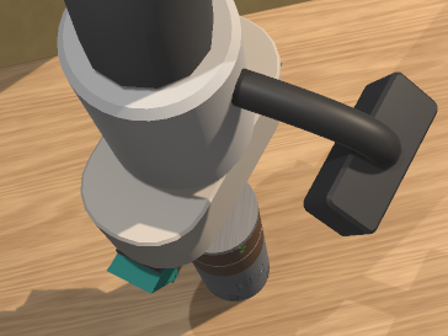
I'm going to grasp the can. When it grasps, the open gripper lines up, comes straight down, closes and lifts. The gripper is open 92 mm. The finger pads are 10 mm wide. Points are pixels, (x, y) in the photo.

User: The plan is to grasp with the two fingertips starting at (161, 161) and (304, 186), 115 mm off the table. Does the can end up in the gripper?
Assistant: No.
